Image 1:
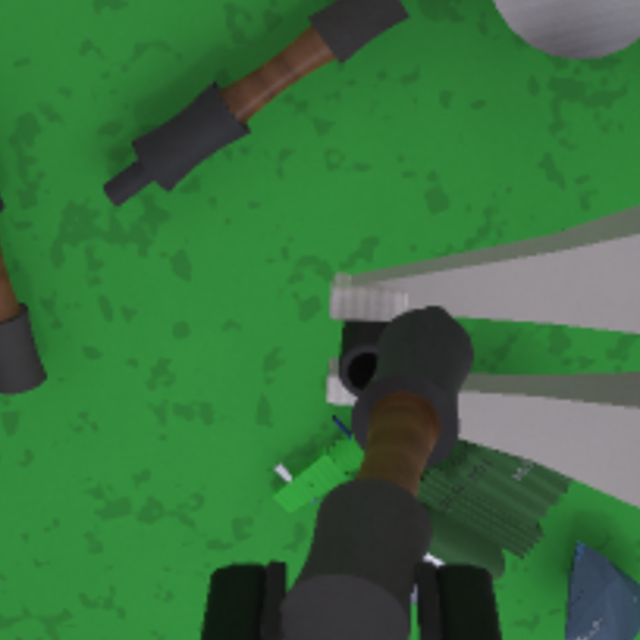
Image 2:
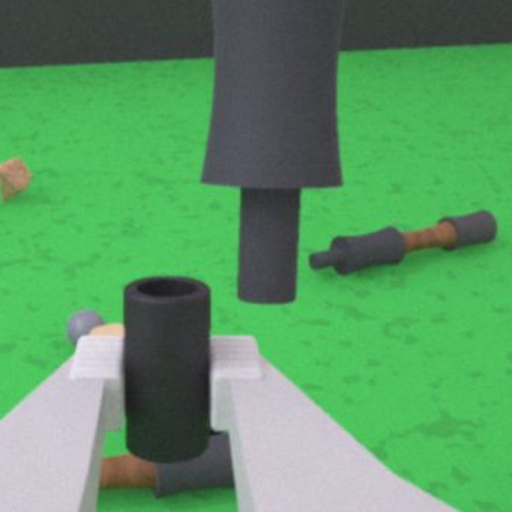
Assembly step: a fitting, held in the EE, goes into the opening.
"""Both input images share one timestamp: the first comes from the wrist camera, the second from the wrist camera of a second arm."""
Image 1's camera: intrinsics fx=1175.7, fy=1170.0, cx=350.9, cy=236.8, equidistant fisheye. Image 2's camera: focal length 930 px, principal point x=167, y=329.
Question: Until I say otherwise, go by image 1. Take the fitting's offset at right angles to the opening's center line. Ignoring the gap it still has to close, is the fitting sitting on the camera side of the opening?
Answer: Yes
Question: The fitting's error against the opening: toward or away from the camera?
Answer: Toward
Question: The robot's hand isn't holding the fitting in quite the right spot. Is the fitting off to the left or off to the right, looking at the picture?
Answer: It's off to the right.
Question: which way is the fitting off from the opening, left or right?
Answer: right
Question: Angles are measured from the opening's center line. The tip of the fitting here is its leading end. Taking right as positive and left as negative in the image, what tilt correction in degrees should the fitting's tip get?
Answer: -8°
